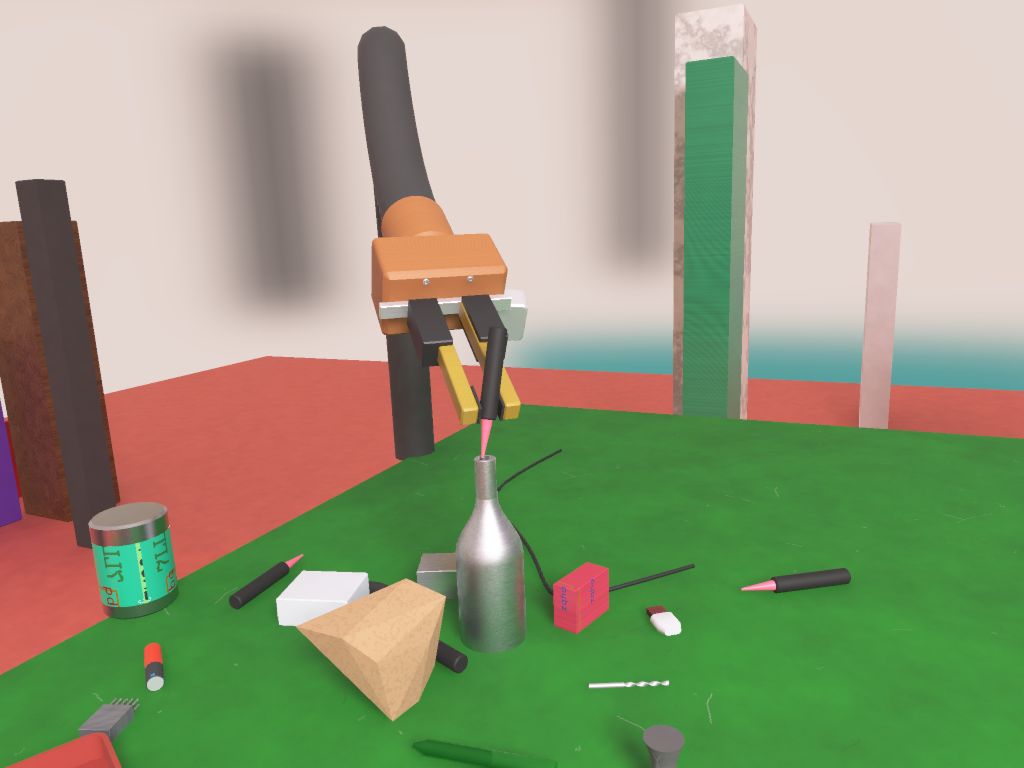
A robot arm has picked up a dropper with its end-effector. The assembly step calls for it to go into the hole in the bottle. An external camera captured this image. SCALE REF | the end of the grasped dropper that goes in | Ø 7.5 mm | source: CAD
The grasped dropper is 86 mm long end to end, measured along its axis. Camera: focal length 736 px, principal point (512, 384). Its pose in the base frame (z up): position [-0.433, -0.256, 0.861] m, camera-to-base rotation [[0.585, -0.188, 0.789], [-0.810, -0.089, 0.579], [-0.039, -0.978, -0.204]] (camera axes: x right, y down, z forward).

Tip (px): (482, 457)
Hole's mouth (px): (484, 457)
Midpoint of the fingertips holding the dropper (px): (491, 414)
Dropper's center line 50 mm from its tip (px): (491, 382)
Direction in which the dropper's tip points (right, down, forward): [-0.12, 0.99, 0.01]
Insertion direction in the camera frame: [0.04, 0.98, 0.20]
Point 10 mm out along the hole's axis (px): (484, 443)
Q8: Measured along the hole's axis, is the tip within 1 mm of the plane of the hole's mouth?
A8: Yes
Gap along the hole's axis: 0.3 mm
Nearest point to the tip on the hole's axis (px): (484, 457)
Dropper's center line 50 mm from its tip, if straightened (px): (478, 383)
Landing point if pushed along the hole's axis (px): (482, 458)
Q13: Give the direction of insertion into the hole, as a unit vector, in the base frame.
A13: [0.00, 0.00, -1.00]
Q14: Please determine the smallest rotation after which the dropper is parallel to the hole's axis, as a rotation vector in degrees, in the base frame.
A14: [-1, -14, 0]
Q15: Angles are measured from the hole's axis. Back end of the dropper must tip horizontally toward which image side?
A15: Left
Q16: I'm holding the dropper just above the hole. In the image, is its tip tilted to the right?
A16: No
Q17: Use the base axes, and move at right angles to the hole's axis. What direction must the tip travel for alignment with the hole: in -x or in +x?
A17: +x
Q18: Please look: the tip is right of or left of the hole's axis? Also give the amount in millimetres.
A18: Left, 1.5 mm
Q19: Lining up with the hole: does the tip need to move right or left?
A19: Right
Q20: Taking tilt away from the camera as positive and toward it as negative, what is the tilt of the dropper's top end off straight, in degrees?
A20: +11°
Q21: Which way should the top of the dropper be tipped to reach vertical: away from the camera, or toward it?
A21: toward
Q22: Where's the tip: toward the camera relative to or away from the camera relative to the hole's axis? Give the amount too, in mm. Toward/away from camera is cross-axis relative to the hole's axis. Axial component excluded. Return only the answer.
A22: Toward, 0.7 mm
